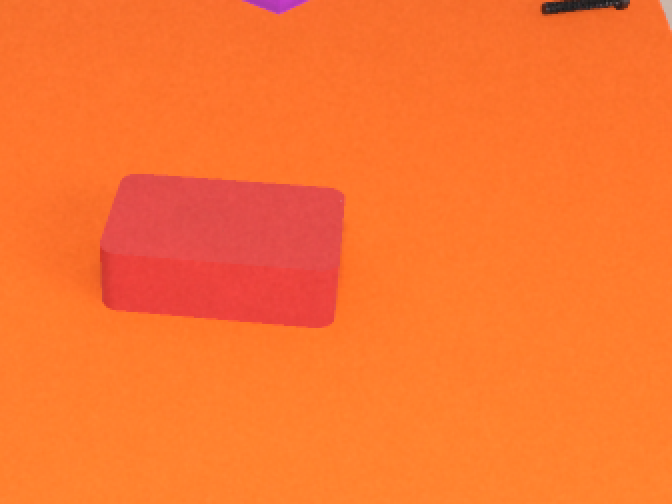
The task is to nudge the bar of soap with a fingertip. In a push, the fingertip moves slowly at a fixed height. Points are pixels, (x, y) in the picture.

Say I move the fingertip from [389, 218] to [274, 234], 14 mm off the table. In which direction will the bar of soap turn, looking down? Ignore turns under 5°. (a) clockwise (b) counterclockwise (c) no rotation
c
